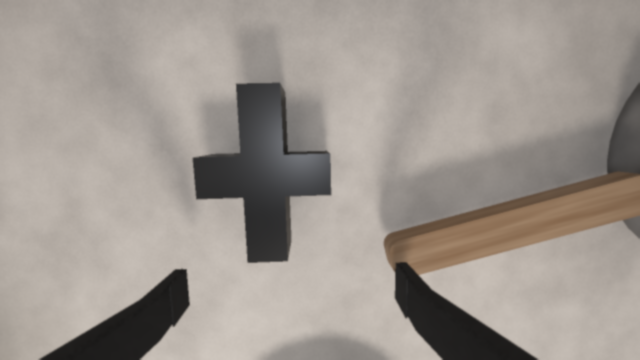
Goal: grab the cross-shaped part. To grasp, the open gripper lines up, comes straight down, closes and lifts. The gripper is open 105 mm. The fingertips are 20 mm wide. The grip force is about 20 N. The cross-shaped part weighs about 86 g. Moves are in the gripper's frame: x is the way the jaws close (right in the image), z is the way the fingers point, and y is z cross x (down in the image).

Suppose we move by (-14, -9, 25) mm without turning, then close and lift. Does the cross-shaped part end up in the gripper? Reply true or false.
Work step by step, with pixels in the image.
Open fingertips: (180, 252) and (360, 247)
Their height above the table: 15 mm
Way in: clear.
The fingers overlap it by 18 mm from their tips.
Width at the pads: 21 mm
Once gripped, the pads press on it head-on.
Weight: about 86 g
Center of mass: (267, 172), 43 mm horizontally from the middle of where it's gripped
The pads can hold that.
Answer: true
